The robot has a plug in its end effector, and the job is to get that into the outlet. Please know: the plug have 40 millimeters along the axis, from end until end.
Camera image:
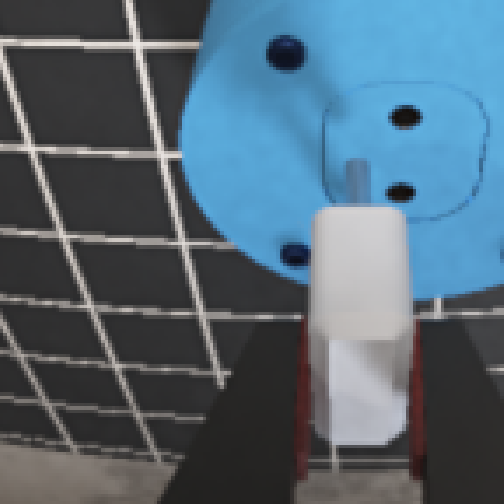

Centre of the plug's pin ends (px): (357, 202)
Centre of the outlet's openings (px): (403, 156)
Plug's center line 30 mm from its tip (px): (359, 342)
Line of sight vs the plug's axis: 48°
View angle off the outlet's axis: 45°
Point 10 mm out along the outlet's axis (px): (405, 198)
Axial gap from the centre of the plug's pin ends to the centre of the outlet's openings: 4.4 mm
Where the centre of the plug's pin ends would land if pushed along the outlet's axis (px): (357, 184)

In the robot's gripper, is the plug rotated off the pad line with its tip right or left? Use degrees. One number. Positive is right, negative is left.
-1

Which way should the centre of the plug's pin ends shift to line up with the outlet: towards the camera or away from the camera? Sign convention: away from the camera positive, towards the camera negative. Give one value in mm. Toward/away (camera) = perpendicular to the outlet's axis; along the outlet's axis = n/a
-6.8

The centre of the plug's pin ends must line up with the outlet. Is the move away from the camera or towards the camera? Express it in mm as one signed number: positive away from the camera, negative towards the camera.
-6.8

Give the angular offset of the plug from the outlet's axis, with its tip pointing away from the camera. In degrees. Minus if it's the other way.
1
